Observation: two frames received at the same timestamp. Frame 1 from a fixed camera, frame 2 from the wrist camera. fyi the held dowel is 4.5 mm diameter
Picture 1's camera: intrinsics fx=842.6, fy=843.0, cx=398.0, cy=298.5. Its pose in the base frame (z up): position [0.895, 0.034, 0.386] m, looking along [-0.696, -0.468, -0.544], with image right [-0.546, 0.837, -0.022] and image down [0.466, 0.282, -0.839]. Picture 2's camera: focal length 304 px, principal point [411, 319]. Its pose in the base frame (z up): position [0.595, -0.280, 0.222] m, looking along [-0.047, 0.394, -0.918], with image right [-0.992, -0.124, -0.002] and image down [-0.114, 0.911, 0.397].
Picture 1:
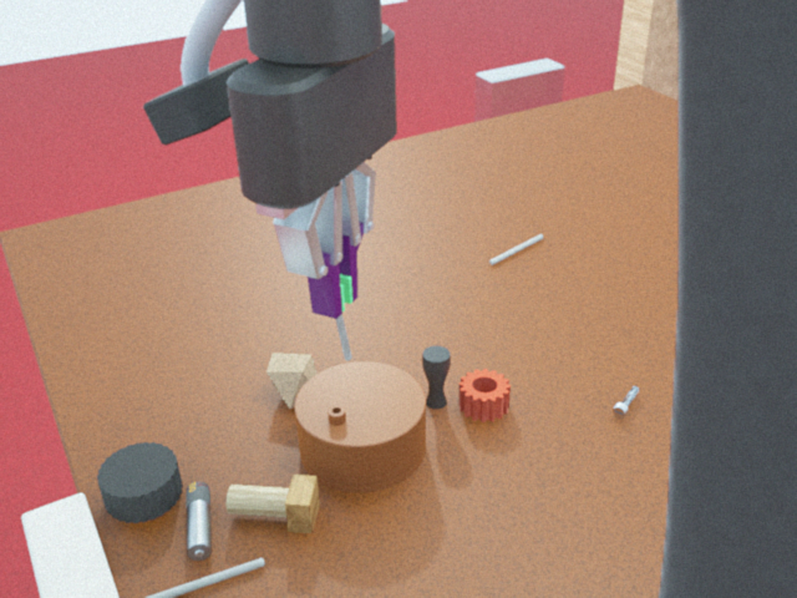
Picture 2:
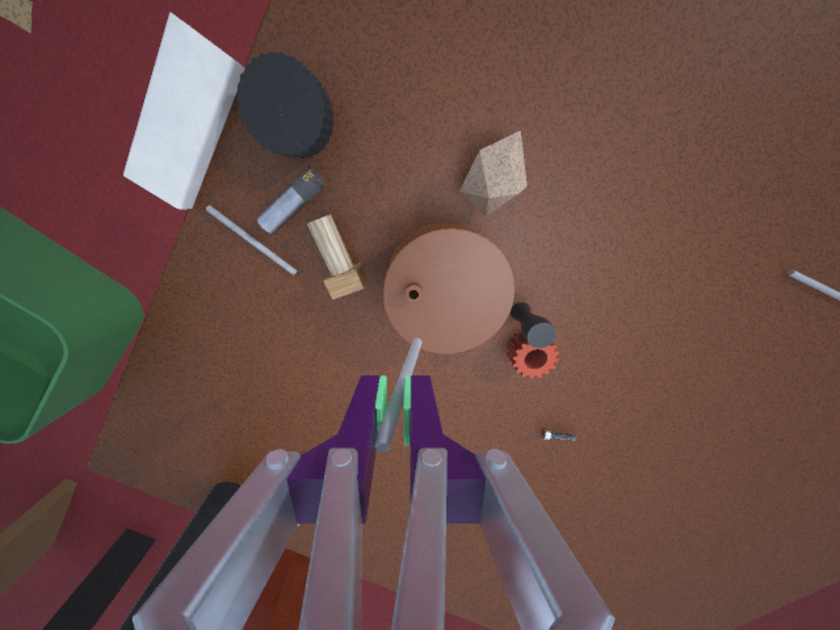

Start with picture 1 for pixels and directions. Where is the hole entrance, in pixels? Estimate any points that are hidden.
[336, 410]

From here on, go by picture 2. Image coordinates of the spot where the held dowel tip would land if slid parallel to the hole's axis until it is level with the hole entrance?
[416, 310]

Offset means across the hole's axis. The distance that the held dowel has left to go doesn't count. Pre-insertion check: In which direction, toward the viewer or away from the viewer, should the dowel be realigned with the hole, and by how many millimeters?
Toward the viewer, 10.1 mm

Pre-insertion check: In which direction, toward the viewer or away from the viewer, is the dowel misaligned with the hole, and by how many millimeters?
Away from the viewer, 10.1 mm

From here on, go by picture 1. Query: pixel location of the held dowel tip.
[348, 358]

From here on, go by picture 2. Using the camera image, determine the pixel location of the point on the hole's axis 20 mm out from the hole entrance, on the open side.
[413, 306]

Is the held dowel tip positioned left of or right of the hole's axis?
right

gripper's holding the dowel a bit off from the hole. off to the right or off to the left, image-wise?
to the right

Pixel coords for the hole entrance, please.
[413, 294]

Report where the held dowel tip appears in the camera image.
[417, 341]

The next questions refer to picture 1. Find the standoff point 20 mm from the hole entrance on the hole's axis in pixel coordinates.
[334, 385]

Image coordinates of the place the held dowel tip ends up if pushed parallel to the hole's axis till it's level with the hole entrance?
[352, 413]

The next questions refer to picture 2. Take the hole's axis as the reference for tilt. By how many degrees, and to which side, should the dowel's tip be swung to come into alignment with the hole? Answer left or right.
9 degrees, left

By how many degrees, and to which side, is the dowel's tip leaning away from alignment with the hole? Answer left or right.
9 degrees, right

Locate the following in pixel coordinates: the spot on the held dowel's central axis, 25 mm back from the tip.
[408, 367]

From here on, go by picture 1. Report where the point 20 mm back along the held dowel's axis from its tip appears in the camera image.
[342, 333]

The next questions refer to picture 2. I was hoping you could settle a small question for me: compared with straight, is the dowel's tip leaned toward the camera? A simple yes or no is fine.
No

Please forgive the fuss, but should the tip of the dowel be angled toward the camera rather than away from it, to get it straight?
Yes

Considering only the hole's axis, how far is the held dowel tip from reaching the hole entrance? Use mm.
42.0 mm

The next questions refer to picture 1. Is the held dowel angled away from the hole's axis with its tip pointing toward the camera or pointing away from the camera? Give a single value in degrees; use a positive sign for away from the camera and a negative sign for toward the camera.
+7

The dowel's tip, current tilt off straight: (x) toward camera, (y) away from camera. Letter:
y
